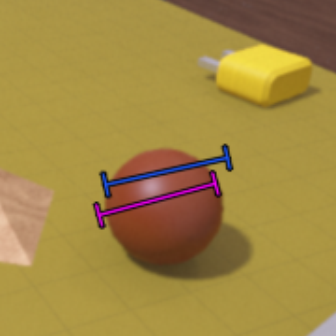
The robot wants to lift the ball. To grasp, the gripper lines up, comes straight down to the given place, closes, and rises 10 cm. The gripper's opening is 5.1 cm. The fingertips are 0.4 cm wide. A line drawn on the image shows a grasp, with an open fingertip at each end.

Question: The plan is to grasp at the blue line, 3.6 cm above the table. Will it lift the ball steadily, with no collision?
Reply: No
